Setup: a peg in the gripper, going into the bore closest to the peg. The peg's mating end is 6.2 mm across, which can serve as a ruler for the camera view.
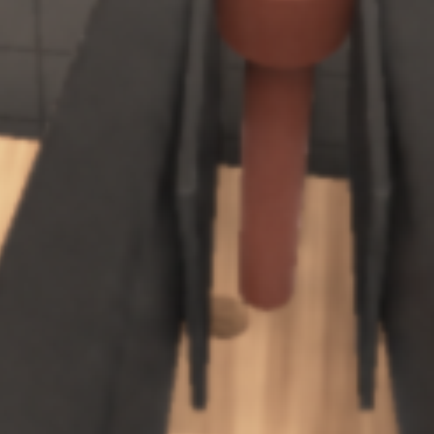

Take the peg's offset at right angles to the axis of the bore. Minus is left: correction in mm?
-4.3 mm
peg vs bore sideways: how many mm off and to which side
4.3 mm, right
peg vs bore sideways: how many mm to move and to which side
4.3 mm, left
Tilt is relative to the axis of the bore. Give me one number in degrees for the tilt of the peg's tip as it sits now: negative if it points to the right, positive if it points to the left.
-3°
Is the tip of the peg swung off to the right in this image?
Yes.
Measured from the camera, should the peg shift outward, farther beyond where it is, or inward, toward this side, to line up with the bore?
Inward
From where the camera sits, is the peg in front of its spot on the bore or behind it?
behind
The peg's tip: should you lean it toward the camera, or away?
toward
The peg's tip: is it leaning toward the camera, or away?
away
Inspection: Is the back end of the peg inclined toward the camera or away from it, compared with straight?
The back end is inclined 13° toward the camera.
